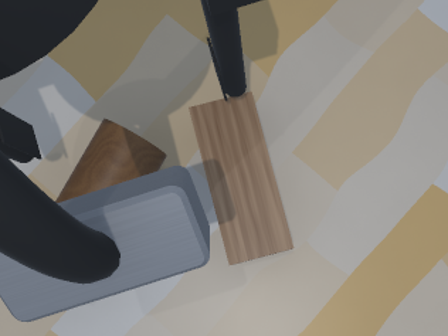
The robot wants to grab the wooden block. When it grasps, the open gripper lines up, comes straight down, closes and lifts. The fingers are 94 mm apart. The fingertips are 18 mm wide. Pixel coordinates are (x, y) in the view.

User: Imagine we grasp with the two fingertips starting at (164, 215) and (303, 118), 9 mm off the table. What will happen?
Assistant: It's held firmly, and lifts cleanly.
